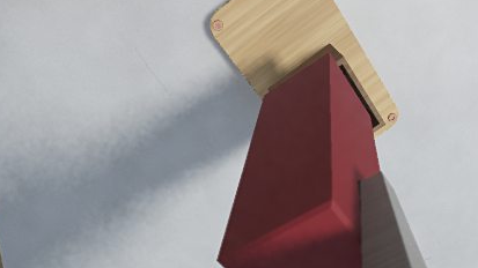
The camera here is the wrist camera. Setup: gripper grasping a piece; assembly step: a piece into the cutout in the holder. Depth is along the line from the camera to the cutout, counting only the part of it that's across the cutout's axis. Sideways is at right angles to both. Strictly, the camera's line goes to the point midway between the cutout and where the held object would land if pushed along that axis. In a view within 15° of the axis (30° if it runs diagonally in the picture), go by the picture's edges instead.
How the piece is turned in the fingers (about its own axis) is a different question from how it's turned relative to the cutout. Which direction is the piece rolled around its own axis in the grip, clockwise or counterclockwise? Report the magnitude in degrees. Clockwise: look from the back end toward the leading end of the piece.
0°
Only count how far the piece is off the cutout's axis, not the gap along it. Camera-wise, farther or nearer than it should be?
Nearer
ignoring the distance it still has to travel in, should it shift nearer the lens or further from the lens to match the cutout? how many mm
further from the lens, 12.2 mm
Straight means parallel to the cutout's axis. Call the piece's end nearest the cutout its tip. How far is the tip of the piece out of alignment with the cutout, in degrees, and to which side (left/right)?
12 degrees, right
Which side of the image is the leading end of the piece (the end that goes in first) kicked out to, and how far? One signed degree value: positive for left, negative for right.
-12°
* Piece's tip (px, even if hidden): (317, 104)
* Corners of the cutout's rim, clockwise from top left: (279, 109), (342, 63), (380, 123), (321, 164)
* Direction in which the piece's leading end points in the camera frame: [0.01, -0.58, 0.81]
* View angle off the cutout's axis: 21°
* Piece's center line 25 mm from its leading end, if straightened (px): (327, 121)
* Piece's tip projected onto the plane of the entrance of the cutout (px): (314, 98)
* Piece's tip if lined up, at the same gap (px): (335, 123)
